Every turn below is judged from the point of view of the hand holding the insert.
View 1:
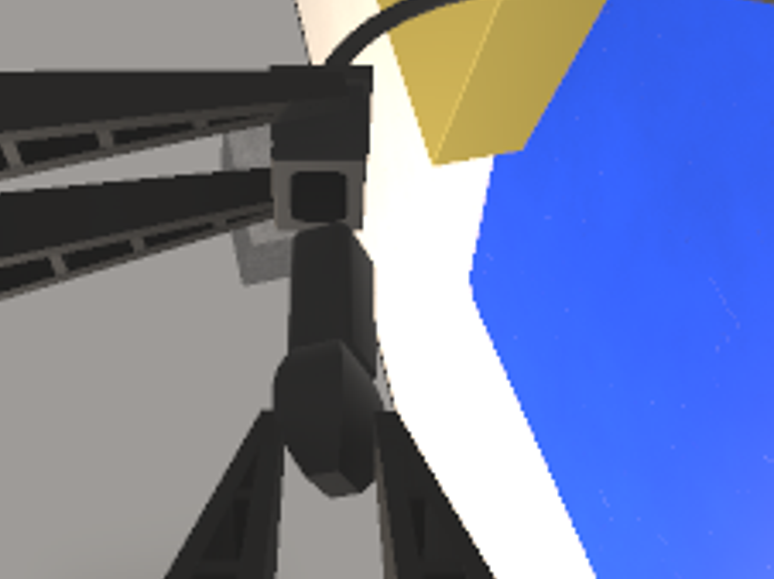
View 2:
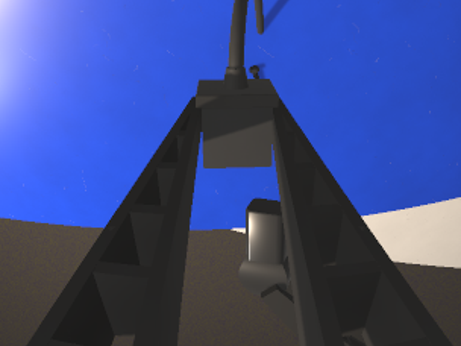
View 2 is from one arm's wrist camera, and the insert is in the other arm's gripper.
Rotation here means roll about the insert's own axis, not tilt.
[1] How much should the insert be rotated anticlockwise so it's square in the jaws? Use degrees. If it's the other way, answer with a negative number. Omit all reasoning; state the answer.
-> -23

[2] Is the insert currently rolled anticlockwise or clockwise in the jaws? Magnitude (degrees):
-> Anticlockwise, 23°
